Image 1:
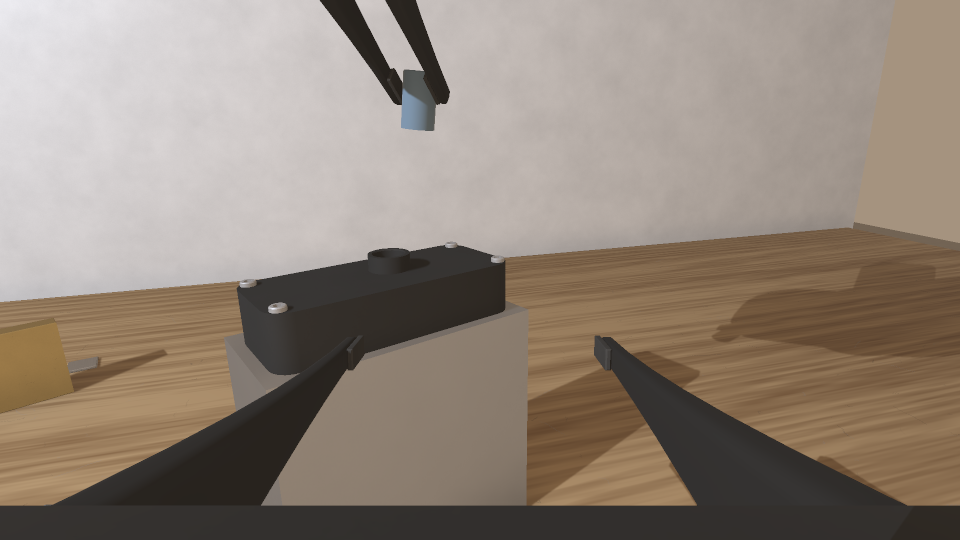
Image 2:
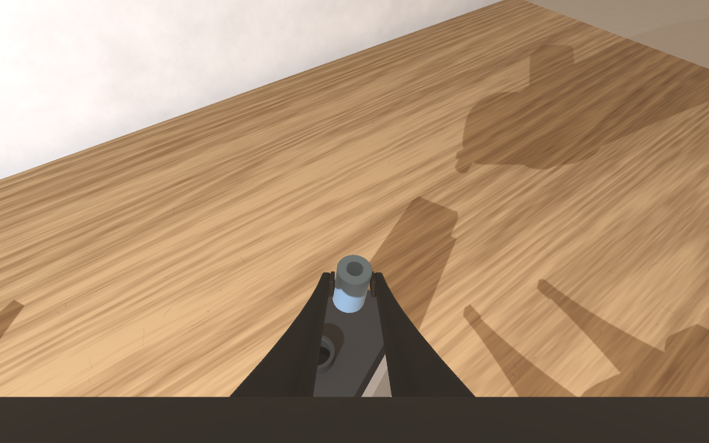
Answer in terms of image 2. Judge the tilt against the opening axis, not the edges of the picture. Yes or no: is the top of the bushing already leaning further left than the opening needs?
no
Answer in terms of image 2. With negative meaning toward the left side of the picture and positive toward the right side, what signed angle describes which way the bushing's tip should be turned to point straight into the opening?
+7°
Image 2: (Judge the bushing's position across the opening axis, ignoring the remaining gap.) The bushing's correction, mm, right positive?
-17.6 mm
